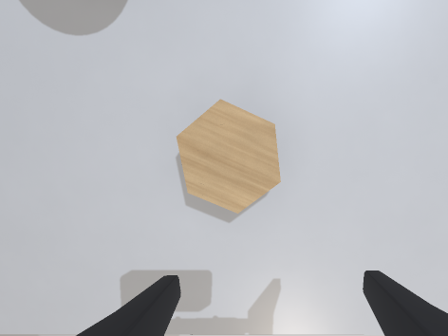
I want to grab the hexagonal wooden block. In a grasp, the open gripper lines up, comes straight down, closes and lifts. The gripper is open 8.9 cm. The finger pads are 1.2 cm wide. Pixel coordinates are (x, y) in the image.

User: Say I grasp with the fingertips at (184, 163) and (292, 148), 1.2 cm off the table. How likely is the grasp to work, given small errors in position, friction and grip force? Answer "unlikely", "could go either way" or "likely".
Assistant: likely
